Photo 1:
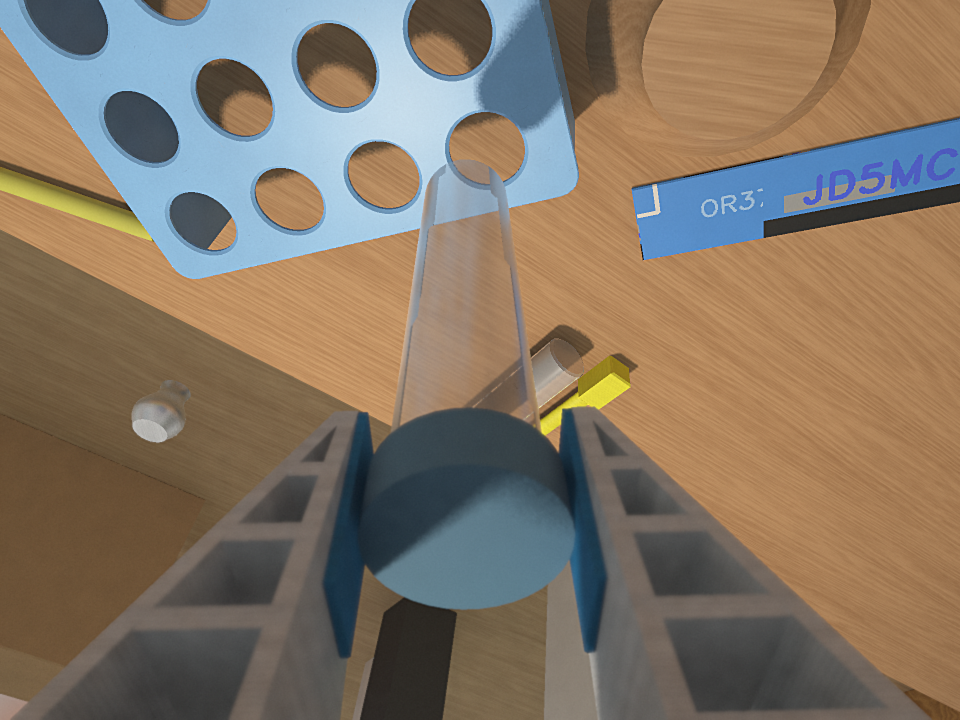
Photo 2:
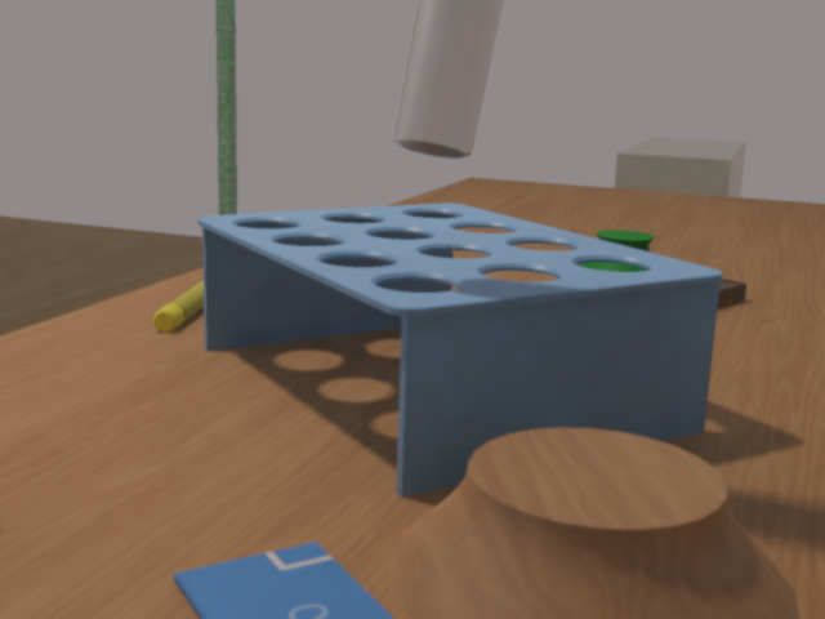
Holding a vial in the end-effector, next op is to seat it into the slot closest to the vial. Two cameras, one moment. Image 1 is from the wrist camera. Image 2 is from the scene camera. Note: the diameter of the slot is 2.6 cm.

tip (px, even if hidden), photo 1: (465, 199)
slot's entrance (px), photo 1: (486, 151)
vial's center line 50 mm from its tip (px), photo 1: (466, 279)
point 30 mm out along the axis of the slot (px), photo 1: (476, 194)
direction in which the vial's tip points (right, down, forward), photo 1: [-0.02, -0.57, 0.82]
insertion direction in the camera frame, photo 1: [0.10, -0.67, 0.74]
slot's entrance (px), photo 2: (417, 282)
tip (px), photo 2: (431, 149)
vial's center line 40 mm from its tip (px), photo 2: (458, 10)
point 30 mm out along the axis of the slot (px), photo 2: (421, 182)
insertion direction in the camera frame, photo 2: [-0.03, 0.97, 0.24]
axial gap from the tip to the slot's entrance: 39.7 mm
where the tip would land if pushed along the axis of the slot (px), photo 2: (426, 280)
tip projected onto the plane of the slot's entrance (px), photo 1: (480, 141)

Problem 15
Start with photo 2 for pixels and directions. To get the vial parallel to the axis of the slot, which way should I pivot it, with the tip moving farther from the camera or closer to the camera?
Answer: closer

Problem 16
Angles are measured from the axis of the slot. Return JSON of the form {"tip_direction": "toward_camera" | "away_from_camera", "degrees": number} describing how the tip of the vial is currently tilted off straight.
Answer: {"tip_direction": "away_from_camera", "degrees": 5}

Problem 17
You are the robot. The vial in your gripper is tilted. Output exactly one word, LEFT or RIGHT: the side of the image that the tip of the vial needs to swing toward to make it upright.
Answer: RIGHT

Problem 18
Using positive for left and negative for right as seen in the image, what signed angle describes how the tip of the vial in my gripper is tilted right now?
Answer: 9°

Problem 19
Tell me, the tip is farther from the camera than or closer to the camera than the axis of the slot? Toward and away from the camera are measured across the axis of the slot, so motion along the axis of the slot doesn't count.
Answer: farther

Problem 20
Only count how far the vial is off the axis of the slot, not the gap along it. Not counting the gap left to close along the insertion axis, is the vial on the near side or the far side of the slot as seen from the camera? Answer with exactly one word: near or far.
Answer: far

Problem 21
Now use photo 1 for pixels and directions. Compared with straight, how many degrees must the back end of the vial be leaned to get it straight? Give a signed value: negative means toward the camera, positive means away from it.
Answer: +9°

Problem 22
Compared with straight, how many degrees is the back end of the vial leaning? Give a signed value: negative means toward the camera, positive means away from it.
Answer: -9°
